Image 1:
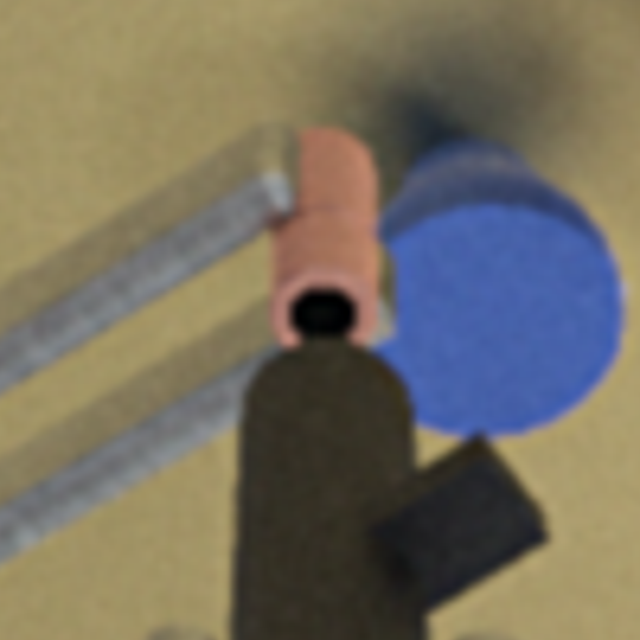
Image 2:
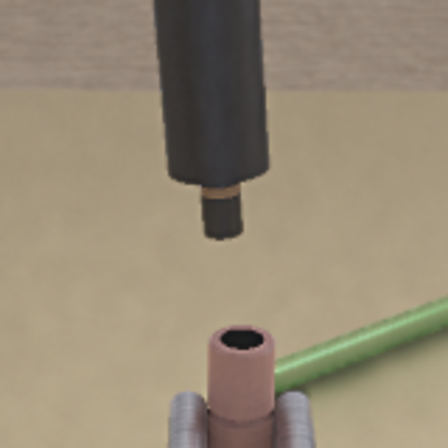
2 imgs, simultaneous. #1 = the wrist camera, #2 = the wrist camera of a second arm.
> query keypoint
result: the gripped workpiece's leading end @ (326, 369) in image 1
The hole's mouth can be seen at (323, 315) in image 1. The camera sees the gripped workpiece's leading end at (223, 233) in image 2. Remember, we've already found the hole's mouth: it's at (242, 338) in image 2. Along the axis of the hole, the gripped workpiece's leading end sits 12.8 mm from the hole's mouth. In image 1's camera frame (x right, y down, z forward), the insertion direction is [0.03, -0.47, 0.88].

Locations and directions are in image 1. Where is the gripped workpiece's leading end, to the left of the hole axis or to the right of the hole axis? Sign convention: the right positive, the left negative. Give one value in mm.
0.2
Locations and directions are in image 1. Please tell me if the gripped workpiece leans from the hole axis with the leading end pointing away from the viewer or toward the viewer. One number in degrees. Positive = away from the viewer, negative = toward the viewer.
5.6
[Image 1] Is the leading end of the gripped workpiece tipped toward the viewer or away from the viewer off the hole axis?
Away
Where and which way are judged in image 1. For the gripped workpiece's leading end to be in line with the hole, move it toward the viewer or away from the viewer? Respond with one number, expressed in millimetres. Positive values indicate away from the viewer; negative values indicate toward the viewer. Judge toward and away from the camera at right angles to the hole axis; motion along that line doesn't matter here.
3.0
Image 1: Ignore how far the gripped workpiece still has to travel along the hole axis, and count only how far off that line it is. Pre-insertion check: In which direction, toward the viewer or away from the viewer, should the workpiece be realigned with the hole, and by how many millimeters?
Away from the viewer, 3.0 mm
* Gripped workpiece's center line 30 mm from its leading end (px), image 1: (328, 580)
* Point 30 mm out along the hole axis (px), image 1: (325, 545)
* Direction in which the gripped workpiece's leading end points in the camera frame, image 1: [0.03, -0.38, 0.92]
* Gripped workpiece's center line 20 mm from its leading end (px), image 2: (210, 64)
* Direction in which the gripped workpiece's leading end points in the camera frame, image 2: [0.07, 0.94, 0.35]
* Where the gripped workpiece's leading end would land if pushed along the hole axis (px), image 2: (222, 331)
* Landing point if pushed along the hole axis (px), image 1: (325, 279)
